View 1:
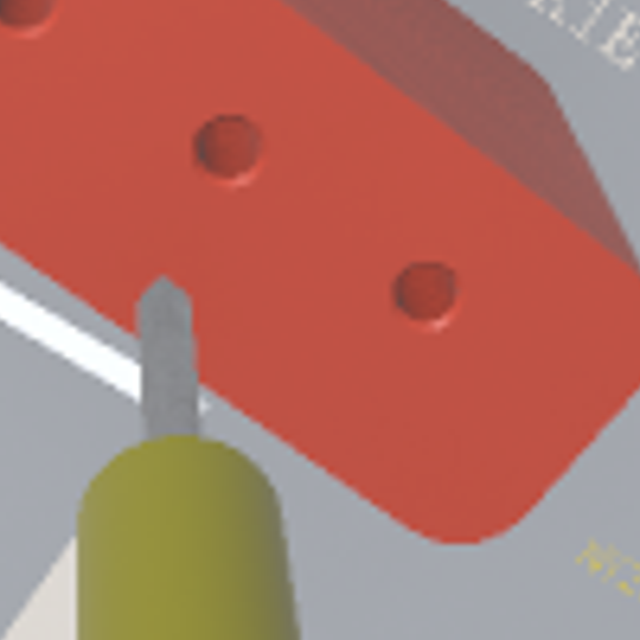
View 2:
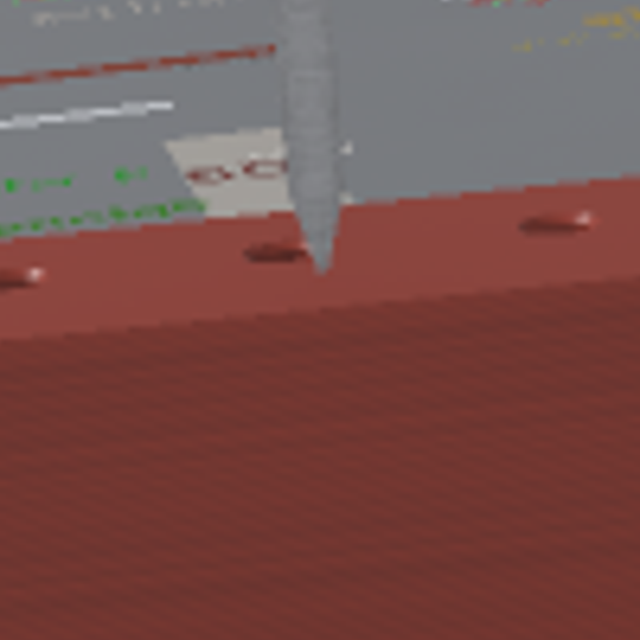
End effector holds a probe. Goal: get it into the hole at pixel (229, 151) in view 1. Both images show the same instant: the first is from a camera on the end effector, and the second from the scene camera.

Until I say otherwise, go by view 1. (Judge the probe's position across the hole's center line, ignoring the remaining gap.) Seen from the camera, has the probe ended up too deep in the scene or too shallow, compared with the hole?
Too deep

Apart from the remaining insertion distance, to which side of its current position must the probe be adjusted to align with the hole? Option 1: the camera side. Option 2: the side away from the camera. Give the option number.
1

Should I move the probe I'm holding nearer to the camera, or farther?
I should move it nearer.

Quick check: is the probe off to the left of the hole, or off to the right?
It's off to the left.

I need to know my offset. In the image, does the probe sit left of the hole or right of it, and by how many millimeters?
Left of it, 5.6 mm

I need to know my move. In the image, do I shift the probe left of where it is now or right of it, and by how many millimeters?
Right of it, 5.6 mm
